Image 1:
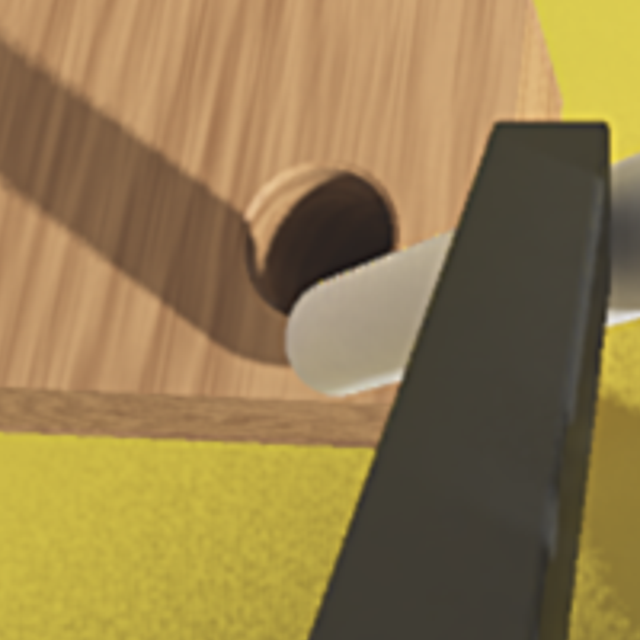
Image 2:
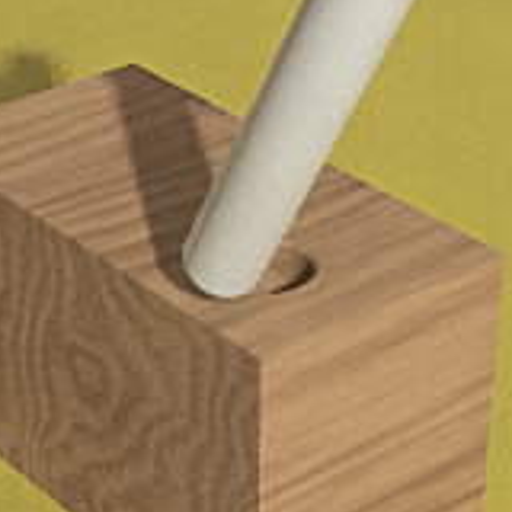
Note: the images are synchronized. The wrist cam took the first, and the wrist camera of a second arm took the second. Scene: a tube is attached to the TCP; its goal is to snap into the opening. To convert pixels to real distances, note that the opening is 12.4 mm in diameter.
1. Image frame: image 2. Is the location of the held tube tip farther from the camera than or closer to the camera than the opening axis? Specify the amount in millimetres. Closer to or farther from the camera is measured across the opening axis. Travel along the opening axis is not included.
Closer, 7.8 mm
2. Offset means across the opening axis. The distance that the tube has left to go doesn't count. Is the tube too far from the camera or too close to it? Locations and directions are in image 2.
Too close to the camera, by 7.8 mm.
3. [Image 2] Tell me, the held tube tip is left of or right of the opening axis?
Left
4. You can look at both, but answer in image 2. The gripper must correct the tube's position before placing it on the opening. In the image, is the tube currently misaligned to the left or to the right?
To the left
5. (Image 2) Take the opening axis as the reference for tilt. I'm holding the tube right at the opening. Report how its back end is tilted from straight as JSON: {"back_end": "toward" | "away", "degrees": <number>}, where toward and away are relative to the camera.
{"back_end": "toward", "degrees": 22.9}
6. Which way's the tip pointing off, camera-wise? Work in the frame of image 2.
Away from the camera.
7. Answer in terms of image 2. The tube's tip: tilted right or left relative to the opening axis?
Left
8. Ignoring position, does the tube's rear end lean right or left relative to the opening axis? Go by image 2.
Right
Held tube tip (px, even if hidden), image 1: (335, 337)
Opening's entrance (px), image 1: (318, 241)
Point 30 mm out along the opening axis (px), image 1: (239, 158)
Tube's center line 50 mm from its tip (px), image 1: (604, 247)
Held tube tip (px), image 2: (219, 266)
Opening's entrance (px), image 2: (256, 264)
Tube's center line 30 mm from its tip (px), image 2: (317, 77)
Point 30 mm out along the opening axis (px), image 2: (260, 4)
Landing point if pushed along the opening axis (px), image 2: (219, 299)
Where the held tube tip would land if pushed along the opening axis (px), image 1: (344, 344)
